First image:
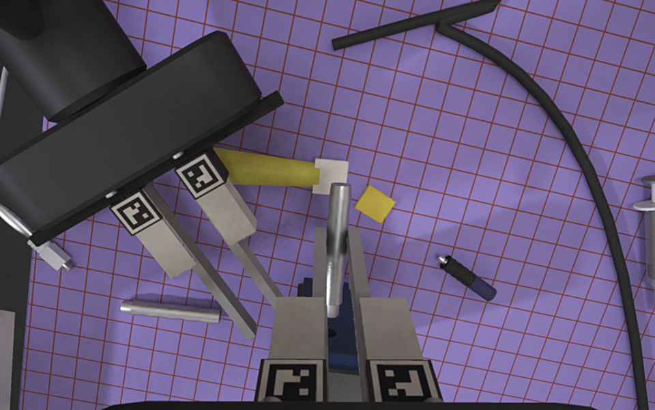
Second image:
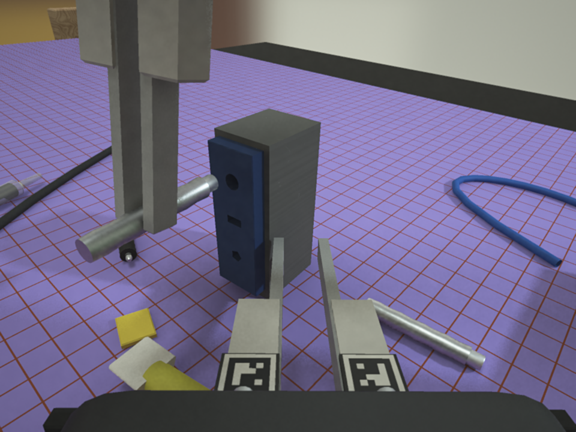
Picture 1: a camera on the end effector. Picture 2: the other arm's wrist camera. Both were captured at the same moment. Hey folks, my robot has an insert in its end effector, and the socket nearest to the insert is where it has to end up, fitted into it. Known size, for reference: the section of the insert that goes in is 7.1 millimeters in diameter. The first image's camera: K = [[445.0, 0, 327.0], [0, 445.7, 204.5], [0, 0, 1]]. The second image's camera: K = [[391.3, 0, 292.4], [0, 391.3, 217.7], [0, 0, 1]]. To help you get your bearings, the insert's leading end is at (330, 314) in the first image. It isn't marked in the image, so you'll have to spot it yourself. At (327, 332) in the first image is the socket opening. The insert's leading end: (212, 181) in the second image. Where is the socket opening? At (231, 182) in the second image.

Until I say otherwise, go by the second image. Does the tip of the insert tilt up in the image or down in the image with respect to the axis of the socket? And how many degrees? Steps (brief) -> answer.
Tip at (212, 181)
50 mm back along its center line: (108, 238)
If it were straight, that would be at (102, 234)
The difference has a component of 5.6 px down in the image
At about 3.04 px/mm, that's 5.6 / 3.04 = 1.8 mm
Its back end leans asin(1.8 / 50) = 2° that way, so its tip points up in the image
Answer: up, 2°

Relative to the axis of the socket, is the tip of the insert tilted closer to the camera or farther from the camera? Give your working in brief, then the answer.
Tip at (212, 181)
50 mm back along its center line: (108, 238)
If it were straight, that would be at (102, 234)
The difference has a component of 2.7 px closer to the camera
At about 1.12 px/mm, that's 2.7 / 1.12 = 2.4 mm
Its back end leans asin(2.4 / 50) = 3° that way, so its tip points farther from the camera
Answer: farther

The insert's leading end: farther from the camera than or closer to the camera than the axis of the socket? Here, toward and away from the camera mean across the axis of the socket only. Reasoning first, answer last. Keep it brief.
The second image: tip at (212, 181), socket at (231, 182)
The first image: tip at (330, 314), socket at (327, 332)
Let g be the gap along the axis, d the offset away from the second image's camera, and s the offset downward in the second image
s ≈ -3.9 mm
In the second image it looks 7.2 mm out along the axis: 0.78 g + 0.62 d + 0.01 s = 7.2
In the first image it looks 0.0 mm across the axis (right is positive): 0.75 d - 0.66 s = 0.0
Solving: g = 12.0 mm, d = -3.4 mm
Answer: closer

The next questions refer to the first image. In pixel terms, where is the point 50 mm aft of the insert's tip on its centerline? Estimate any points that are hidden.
(339, 204)

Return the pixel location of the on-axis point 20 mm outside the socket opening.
(333, 292)

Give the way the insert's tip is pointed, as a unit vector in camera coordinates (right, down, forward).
[-0.07, 0.97, 0.22]

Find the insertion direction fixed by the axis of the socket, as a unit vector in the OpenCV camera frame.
[-0.14, 0.97, 0.22]

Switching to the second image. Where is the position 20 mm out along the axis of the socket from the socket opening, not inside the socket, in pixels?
(198, 199)

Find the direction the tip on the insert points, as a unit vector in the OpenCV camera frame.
[0.55, -0.44, 0.71]

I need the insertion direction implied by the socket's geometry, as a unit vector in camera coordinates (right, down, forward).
[0.60, -0.42, 0.68]

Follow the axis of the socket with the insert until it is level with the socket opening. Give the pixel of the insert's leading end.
(232, 172)

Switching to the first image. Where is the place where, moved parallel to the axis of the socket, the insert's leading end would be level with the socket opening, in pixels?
(326, 338)

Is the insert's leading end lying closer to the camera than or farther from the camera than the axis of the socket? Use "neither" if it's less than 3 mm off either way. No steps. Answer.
closer

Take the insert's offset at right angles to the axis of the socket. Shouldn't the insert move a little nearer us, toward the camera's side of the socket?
No
